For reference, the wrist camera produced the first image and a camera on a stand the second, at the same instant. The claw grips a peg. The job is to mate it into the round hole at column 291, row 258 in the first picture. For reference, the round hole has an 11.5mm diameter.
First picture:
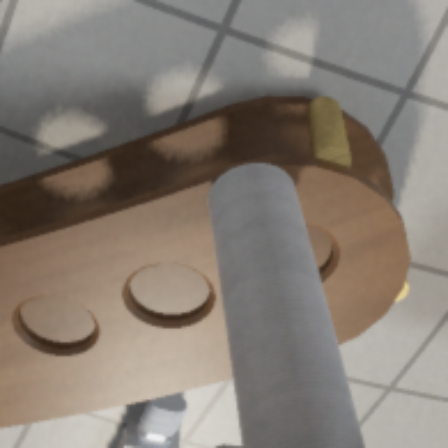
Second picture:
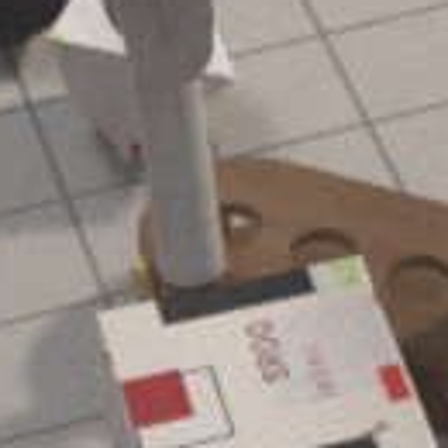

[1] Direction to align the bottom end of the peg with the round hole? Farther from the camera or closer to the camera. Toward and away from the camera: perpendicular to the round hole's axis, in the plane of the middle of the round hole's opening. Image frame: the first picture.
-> farther
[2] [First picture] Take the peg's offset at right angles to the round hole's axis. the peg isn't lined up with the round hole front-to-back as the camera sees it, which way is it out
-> forward, toward the camera
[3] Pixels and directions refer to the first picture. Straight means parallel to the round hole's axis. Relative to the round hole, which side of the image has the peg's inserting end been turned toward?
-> Left
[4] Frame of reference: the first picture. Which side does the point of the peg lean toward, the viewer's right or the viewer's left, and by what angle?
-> The viewer's left, 6.9°
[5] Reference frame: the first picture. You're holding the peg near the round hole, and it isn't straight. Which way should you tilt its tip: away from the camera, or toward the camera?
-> away
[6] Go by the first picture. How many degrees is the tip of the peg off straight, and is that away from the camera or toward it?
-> 4.4°, toward the camera
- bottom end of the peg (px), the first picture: (251, 197)
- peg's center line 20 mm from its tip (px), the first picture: (275, 310)
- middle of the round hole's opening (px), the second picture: (224, 226)
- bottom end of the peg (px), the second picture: (192, 267)
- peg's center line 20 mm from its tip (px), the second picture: (178, 168)
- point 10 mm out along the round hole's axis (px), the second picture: (219, 182)
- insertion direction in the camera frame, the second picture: [0.05, 0.76, 0.65]
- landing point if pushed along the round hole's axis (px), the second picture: (193, 272)
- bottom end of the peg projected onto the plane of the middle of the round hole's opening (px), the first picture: (251, 192)
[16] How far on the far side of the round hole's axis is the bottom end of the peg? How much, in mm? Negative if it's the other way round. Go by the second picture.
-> -11.1
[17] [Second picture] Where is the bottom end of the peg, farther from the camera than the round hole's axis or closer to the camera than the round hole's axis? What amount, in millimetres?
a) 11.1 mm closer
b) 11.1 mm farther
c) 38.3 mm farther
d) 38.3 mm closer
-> a
